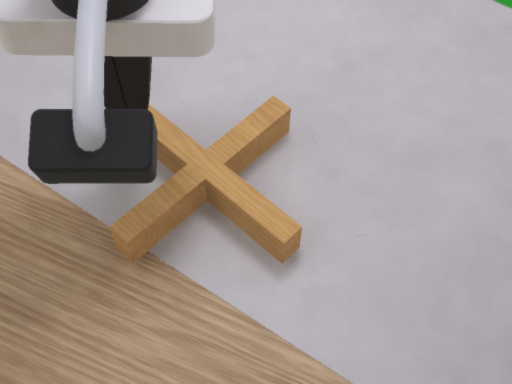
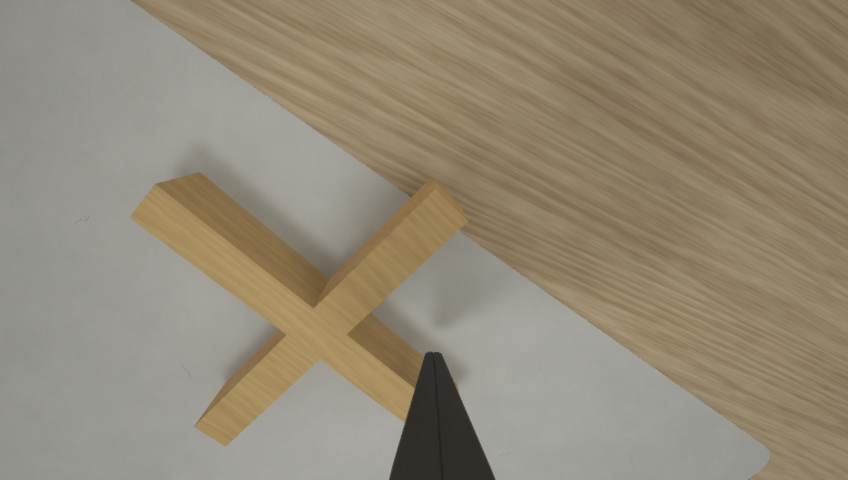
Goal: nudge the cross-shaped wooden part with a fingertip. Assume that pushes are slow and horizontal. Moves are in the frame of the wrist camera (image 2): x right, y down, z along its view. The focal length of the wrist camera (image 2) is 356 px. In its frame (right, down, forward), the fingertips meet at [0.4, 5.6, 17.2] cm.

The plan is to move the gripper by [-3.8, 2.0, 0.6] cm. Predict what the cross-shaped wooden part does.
It slides, and turns clockwise by about 20° (seen from above).
